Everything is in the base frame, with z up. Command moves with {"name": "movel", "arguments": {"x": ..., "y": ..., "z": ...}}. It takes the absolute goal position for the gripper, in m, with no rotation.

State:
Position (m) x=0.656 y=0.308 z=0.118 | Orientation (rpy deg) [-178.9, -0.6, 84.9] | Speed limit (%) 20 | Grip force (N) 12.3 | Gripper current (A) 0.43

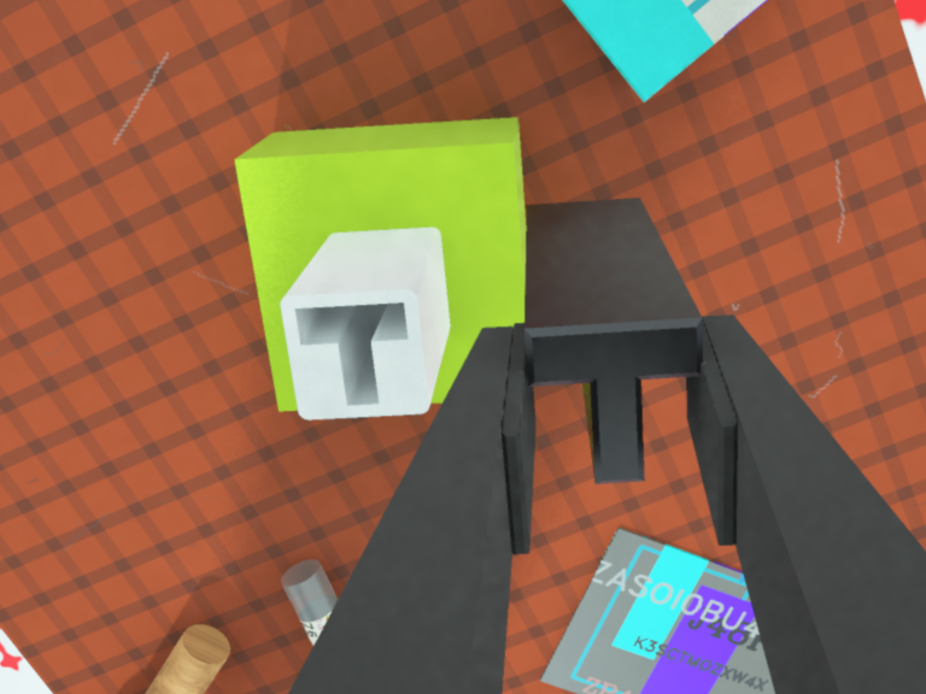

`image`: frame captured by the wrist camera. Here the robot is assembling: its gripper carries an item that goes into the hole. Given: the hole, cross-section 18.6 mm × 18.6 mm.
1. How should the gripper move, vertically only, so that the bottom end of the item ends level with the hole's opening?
{"name": "movel", "arguments": {"x": 0.656, "y": 0.308, "z": 0.117}}
